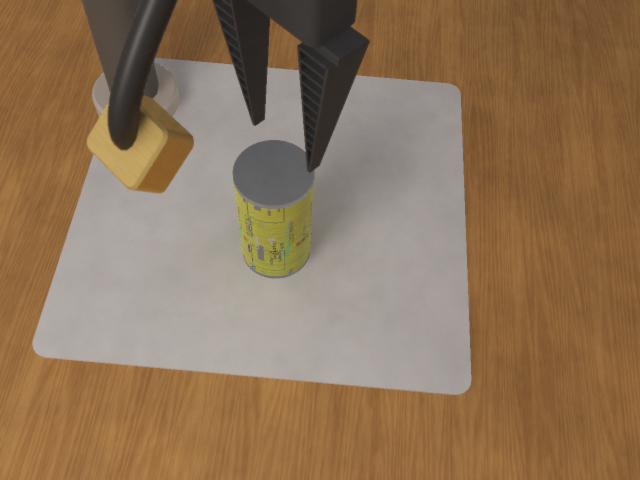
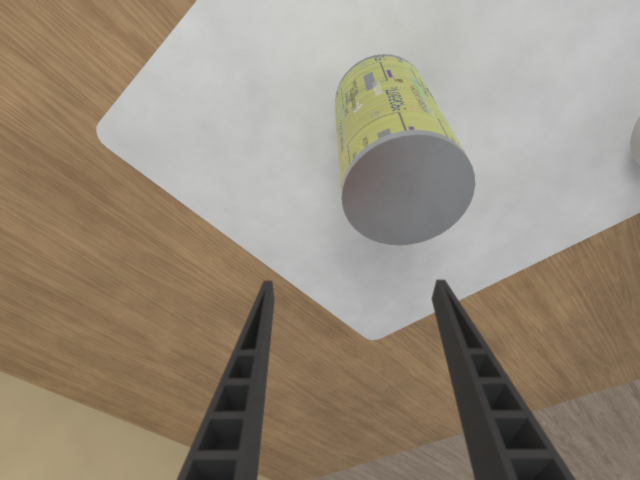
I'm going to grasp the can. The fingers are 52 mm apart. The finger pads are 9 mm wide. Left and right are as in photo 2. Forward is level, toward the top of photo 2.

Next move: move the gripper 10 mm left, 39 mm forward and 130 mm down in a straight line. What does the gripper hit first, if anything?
Nothing
